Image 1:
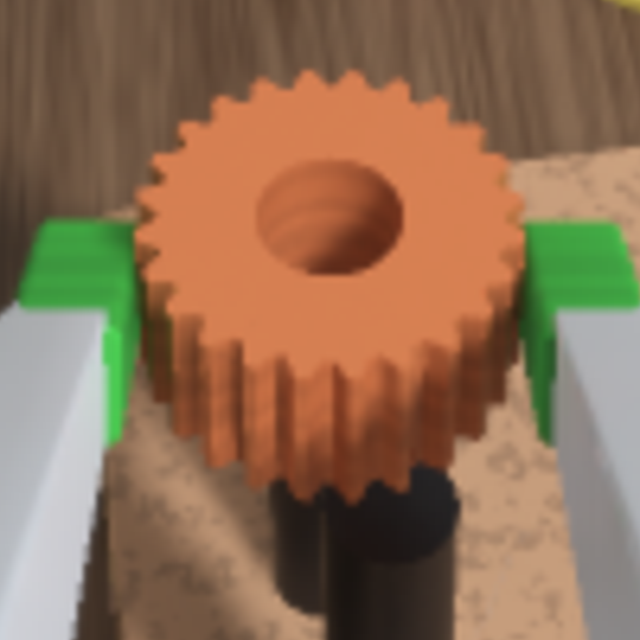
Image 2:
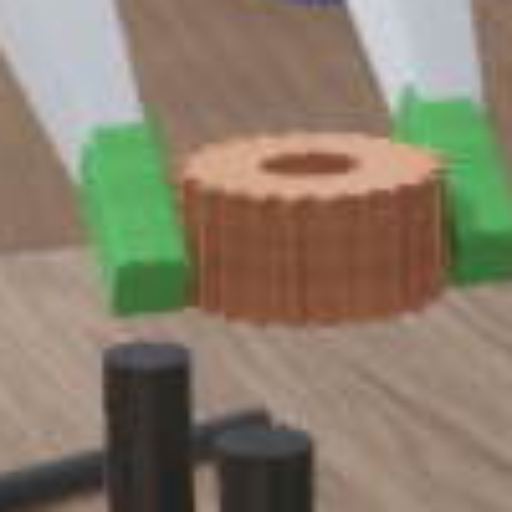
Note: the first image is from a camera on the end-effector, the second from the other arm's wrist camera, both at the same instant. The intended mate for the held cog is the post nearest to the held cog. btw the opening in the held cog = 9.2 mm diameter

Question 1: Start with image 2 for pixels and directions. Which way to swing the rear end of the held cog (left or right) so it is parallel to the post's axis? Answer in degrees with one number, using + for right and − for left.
0
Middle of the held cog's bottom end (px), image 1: (329, 338)
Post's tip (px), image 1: (392, 504)
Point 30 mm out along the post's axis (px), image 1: (398, 197)
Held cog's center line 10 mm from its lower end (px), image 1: (329, 233)
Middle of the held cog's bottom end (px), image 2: (312, 290)
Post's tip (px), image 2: (264, 440)
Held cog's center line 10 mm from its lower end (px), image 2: (310, 181)
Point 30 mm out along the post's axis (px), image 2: (258, 118)
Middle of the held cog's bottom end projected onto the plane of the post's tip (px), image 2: (314, 443)
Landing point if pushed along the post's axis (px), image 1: (329, 478)
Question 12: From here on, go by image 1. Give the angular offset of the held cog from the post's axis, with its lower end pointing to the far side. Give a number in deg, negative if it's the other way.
0
